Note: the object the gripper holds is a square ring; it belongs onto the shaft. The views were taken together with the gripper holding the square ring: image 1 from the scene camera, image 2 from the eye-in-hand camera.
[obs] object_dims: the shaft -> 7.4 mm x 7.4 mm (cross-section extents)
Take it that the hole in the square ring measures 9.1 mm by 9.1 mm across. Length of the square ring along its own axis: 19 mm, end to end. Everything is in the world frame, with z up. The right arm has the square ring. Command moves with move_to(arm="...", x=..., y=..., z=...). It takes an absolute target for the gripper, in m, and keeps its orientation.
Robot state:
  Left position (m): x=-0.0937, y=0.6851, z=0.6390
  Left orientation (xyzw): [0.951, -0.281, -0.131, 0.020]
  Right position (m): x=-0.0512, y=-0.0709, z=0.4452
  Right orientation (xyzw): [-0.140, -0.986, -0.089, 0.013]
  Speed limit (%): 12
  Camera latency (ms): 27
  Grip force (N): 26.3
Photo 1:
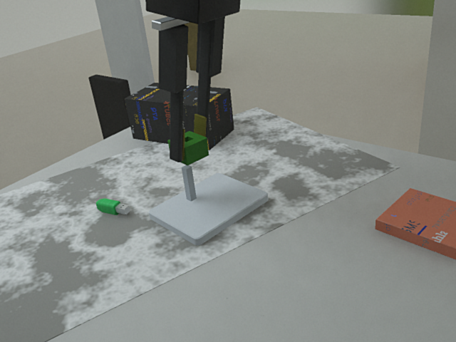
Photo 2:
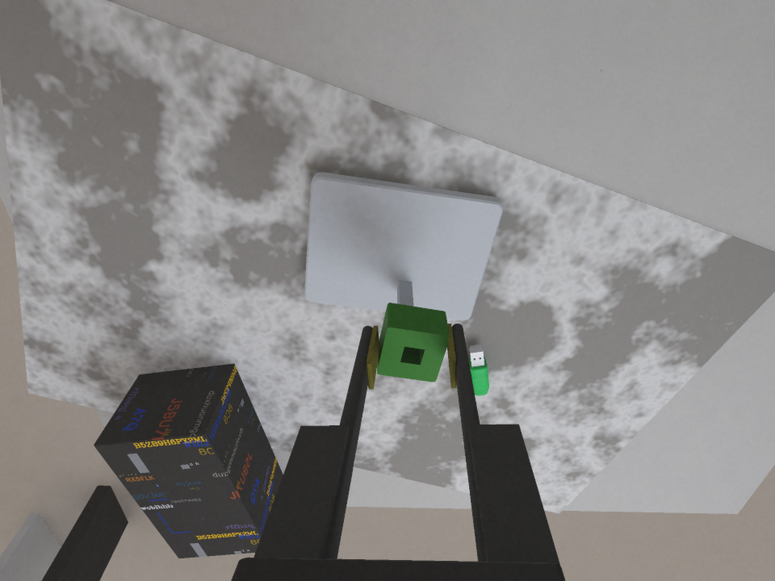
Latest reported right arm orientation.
[-0.140, -0.986, -0.089, 0.013]
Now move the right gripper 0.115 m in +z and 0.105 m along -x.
move_to(arm="right", x=-0.1562, y=-0.0709, z=0.5602)
